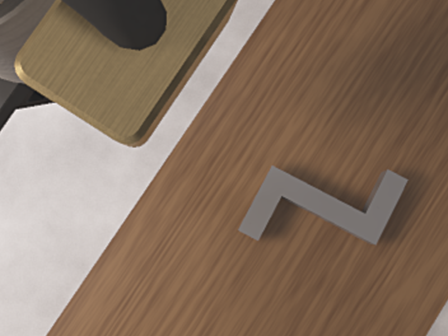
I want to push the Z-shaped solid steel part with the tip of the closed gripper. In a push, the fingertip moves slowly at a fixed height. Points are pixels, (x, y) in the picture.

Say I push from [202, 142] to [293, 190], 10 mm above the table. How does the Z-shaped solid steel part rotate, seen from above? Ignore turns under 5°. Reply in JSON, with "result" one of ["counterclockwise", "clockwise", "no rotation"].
{"result": "no rotation"}
